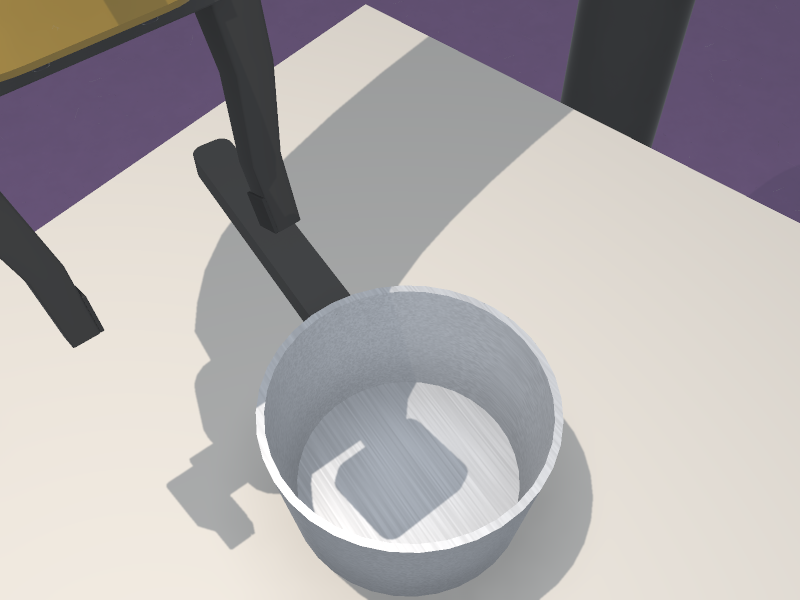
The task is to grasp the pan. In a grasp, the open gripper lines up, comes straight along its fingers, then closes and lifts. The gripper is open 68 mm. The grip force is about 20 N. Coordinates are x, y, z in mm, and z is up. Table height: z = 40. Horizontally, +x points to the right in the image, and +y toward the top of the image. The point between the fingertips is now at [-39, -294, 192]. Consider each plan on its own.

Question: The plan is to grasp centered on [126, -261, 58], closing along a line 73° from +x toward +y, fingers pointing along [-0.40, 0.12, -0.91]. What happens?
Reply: The fingers miss it, and close on air.

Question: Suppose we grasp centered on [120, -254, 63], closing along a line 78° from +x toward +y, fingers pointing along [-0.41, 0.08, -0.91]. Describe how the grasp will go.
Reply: The fingers miss it, and close on air.
